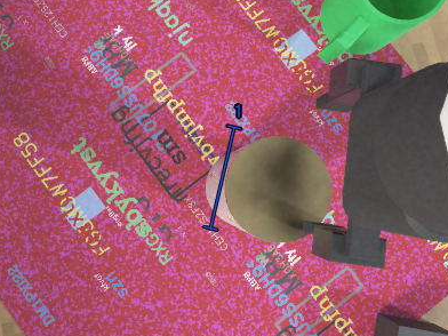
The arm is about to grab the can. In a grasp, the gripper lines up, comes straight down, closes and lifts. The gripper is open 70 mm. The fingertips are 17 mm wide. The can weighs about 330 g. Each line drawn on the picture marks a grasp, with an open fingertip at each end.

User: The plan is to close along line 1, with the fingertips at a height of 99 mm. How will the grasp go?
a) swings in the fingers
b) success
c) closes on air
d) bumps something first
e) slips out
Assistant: e
